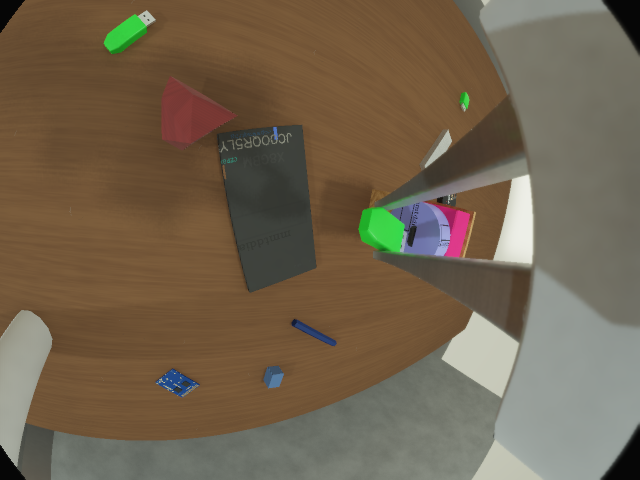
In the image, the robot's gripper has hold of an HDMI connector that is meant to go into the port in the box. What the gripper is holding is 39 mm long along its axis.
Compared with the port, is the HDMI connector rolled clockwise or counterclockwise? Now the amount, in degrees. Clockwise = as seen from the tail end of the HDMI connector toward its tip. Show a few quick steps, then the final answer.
Across its tip, its midline runs from (400, 254) to (404, 233)
Matched to the port, that would run from (397, 253) to (406, 233)
So it's rolled about 16° counterclockwise
Answer: Counterclockwise, 16°
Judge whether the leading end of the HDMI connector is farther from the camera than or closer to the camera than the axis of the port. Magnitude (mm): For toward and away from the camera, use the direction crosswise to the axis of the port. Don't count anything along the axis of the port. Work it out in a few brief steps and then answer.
Tip at (402, 243), port at (411, 235)
Gap along the axis ≈ 18.4 mm
Pushed straight in, it lands at (417, 243)
Its miss has a component of 5.9 px closer to the camera
Scale that way ≈ 1.2 px/mm
Offset = 5.9 / 1.2 = 4.9 mm
Answer: Closer, 4.9 mm
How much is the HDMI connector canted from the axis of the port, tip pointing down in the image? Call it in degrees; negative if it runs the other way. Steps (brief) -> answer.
Tip at (402, 243)
30 mm back along its center line: (375, 226)
If it were straight, that would be at (369, 243)
The difference has a component of 17.6 px up in the image
At about 1.9 px/mm, that's 17.6 / 1.9 = 9.3 mm
Its tail end leans asin(9.3 / 30) = 18° that way, so its tip points down in the image
Answer: +18
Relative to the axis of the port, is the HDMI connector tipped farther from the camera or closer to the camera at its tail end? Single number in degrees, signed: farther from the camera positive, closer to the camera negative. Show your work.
Tip at (402, 243)
30 mm back along its center line: (375, 226)
If it were straight, that would be at (369, 243)
The difference has a component of 3.6 px closer to the camera
At about 1.39 px/mm, that's 3.6 / 1.39 = 2.6 mm
Its tail end leans asin(2.6 / 30) = 5° that way, so its tip points farther from the camera
Answer: -5
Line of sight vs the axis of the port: 33°
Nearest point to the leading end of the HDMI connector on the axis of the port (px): (396, 235)
